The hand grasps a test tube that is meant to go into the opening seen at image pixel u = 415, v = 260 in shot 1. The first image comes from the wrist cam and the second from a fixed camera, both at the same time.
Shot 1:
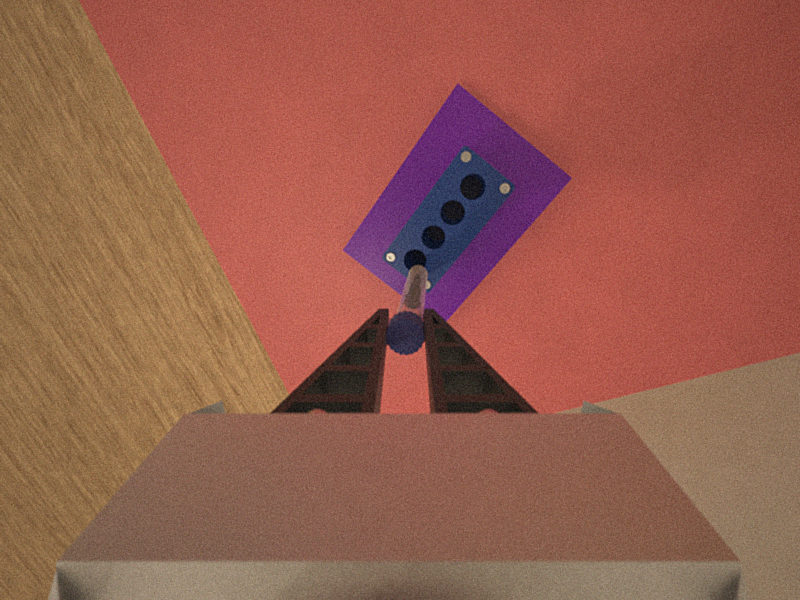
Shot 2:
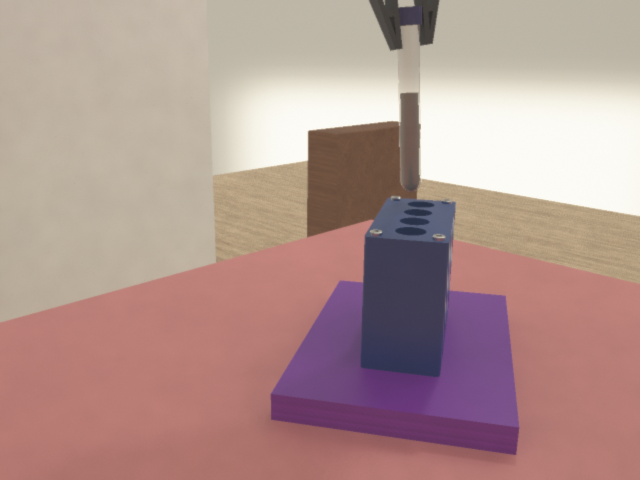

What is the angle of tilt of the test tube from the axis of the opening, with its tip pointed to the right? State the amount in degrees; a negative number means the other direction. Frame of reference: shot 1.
-4
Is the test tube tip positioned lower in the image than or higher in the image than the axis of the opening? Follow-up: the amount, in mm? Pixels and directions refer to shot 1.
Lower, 6.7 mm
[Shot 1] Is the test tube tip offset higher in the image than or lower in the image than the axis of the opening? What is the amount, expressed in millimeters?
Lower, 6.7 mm
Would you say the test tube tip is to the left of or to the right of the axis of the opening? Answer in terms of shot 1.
Right
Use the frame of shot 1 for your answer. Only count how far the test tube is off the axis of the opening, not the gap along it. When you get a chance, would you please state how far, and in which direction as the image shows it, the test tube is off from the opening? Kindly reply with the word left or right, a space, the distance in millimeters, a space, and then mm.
right 3.4 mm
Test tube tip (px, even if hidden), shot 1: (418, 272)
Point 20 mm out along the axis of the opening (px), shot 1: (411, 266)
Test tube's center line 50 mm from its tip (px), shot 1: (413, 294)
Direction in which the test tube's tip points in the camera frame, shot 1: [0.08, -0.31, 0.95]
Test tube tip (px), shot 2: (411, 191)
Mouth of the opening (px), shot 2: (421, 204)
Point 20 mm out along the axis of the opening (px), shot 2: (422, 172)
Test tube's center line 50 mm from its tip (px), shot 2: (409, 109)
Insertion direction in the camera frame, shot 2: [-0.01, 0.96, 0.29]
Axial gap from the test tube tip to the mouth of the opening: 7.3 mm
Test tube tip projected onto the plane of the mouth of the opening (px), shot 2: (410, 202)
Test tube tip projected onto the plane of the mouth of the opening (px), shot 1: (419, 270)
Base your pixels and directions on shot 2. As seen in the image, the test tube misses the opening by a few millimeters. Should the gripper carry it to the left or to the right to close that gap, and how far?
To the right, 6.5 mm
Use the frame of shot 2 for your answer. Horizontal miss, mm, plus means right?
-6.5 mm
